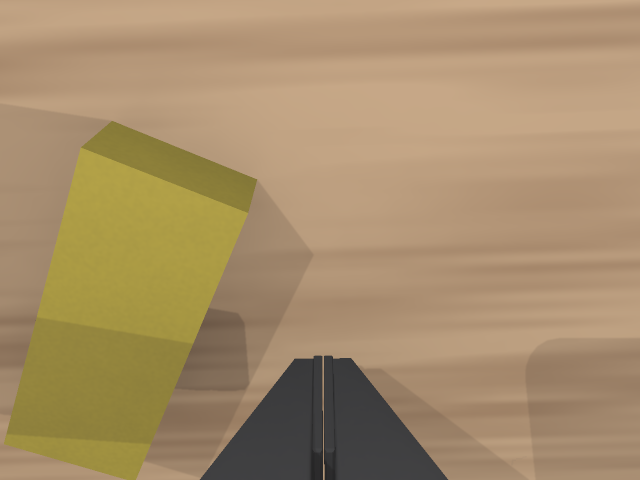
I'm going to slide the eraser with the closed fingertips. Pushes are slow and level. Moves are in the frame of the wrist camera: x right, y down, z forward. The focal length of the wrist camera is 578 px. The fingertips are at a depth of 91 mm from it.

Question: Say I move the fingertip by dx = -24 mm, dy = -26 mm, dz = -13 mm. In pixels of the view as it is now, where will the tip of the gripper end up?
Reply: (147, 227)

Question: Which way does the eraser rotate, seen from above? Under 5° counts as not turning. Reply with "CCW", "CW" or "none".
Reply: CCW
